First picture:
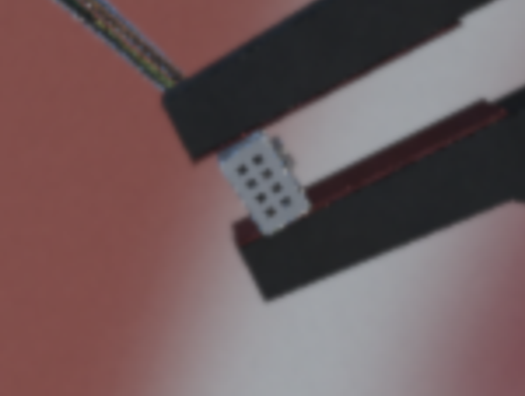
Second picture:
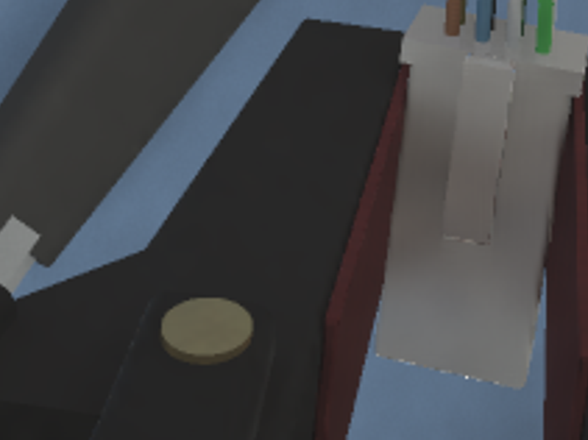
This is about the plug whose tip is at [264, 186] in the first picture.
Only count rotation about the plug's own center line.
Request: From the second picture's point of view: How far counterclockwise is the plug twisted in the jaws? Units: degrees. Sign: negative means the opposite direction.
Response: -5.8
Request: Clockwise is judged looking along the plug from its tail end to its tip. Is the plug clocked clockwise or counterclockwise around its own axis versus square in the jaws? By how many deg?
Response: clockwise, 5.8°
